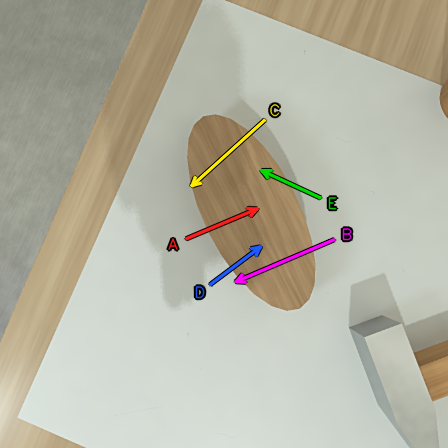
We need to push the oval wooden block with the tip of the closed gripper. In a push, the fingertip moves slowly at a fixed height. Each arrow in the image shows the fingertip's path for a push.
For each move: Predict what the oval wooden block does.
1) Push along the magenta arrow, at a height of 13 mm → It slides, and turns clockwise by about 45° (seen from above).
